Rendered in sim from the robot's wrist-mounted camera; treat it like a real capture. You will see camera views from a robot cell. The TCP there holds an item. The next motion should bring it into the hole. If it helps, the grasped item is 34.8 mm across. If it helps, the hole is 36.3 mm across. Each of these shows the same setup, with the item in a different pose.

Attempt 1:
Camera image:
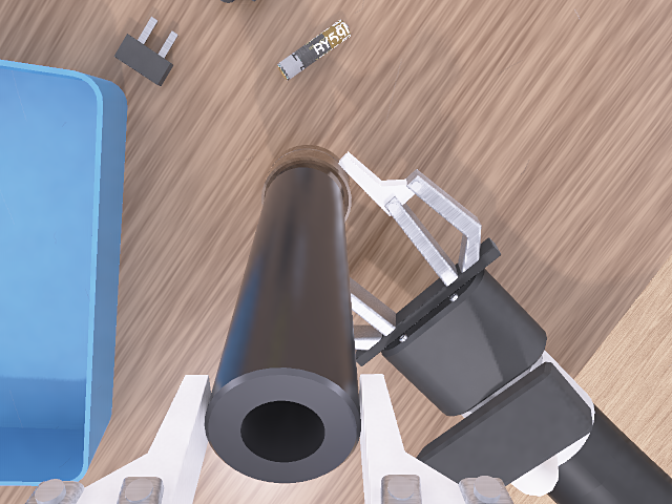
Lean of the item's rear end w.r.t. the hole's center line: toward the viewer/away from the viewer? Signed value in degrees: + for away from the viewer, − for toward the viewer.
1
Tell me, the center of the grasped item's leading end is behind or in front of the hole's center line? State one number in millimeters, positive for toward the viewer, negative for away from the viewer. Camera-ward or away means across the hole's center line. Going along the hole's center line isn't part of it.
4.5
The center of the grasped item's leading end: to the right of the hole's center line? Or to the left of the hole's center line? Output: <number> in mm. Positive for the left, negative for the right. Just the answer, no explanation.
0.8

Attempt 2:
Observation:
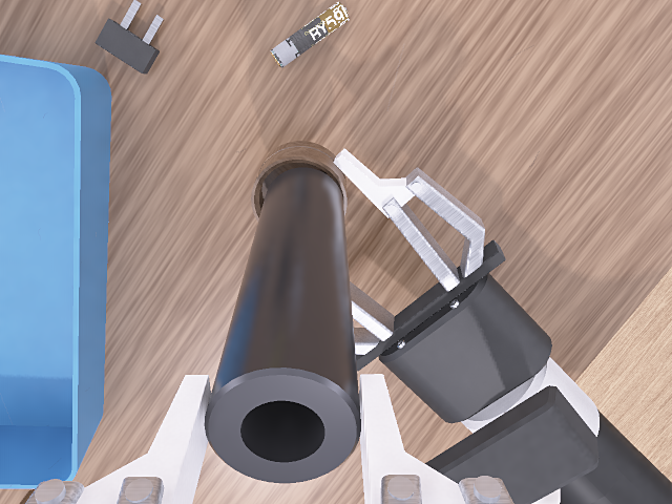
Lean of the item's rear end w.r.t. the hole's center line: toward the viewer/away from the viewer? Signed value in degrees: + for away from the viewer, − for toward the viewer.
-2
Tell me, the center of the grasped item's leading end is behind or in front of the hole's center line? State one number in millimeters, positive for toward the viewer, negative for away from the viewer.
0.4
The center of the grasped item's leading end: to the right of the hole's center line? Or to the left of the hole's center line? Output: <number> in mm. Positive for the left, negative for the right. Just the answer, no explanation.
-2.4

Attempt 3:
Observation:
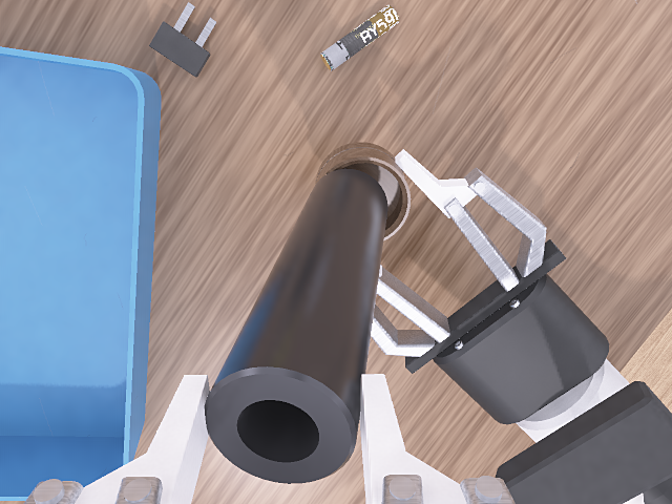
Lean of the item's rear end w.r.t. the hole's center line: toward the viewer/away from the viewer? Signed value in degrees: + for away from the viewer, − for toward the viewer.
-2
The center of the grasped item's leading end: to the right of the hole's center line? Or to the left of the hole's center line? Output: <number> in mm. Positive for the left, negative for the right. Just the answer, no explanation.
6.5

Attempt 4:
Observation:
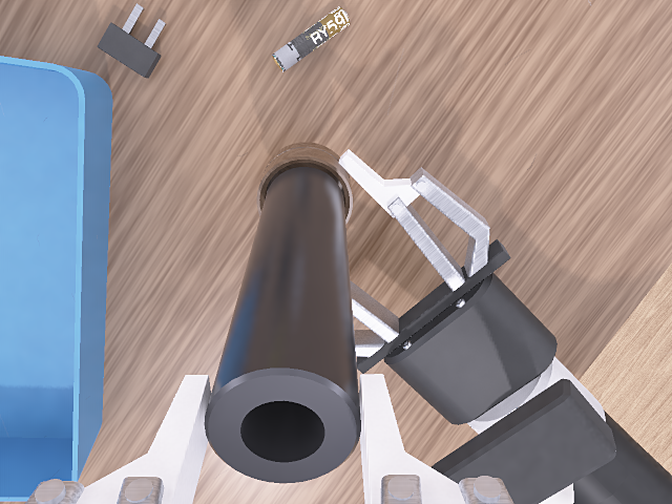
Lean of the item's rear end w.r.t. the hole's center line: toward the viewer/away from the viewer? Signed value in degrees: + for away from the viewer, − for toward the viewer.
0
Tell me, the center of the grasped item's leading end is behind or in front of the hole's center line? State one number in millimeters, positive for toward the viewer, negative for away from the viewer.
0.2
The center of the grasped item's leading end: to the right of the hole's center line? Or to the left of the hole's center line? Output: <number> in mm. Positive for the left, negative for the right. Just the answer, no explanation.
-0.1

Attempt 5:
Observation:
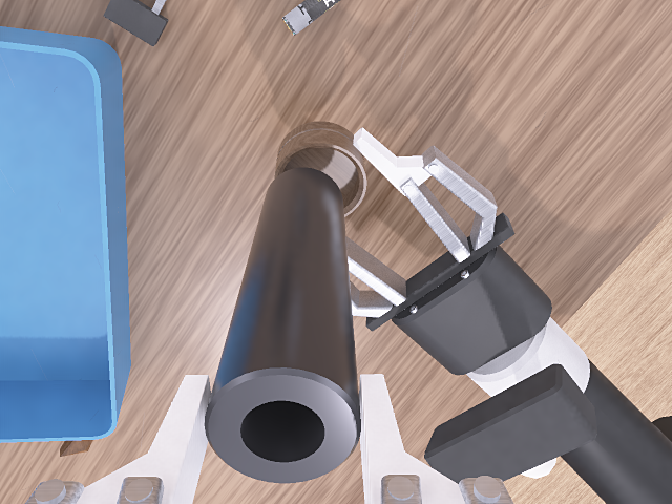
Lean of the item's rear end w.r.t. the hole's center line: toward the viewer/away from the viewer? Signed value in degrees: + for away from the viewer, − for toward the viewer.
-11
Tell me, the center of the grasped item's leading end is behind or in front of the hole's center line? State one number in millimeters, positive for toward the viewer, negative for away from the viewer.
-1.6
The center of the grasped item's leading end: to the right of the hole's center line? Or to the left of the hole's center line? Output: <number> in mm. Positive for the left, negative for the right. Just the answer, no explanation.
7.3

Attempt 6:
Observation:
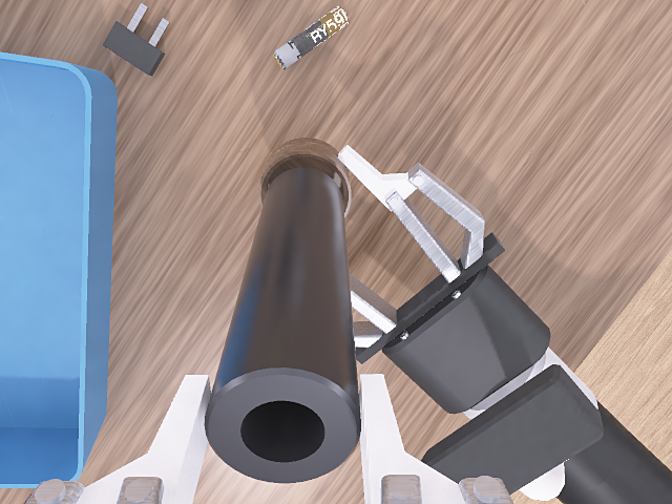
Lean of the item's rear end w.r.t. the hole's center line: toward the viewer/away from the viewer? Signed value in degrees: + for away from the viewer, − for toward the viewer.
0
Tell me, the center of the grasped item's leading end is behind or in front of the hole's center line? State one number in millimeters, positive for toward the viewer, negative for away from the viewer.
0.0
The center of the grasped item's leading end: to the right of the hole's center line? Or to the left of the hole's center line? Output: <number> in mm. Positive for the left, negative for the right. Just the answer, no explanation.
0.0

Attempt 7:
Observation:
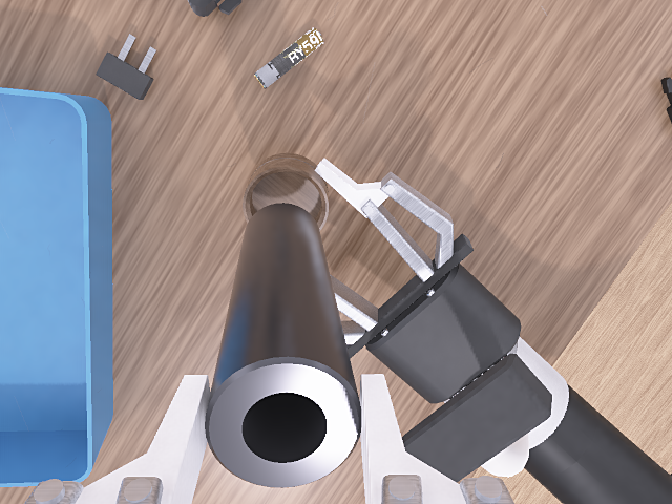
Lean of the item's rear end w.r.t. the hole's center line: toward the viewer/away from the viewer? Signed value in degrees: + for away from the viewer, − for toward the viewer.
-8
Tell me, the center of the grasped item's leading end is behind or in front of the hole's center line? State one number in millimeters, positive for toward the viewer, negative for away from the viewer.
-3.5
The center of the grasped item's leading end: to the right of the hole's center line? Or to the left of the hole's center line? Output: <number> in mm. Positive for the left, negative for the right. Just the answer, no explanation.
-0.7

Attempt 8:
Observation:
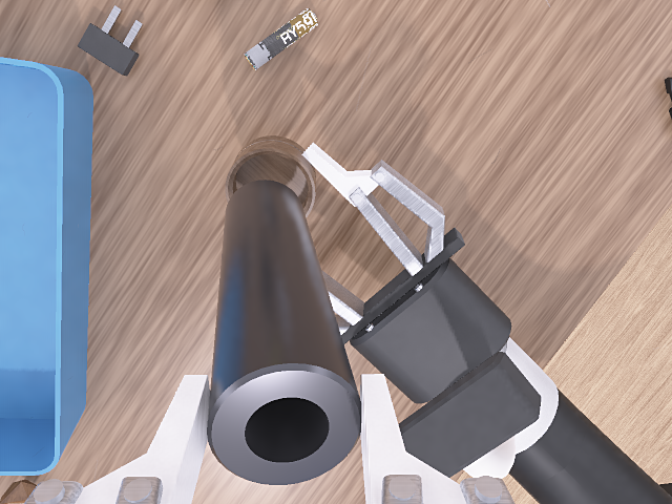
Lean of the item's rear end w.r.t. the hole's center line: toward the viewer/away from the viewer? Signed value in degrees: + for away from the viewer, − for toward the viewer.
-5
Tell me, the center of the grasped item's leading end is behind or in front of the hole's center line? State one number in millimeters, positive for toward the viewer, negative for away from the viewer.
-3.7
